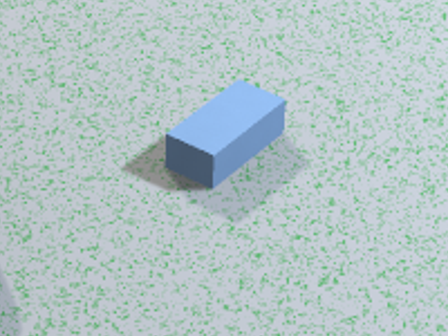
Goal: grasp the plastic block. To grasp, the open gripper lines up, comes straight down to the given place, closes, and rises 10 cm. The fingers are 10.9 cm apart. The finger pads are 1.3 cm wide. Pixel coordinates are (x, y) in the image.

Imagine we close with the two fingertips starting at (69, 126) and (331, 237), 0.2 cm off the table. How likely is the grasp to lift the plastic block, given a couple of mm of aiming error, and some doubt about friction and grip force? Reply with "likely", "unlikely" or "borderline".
likely
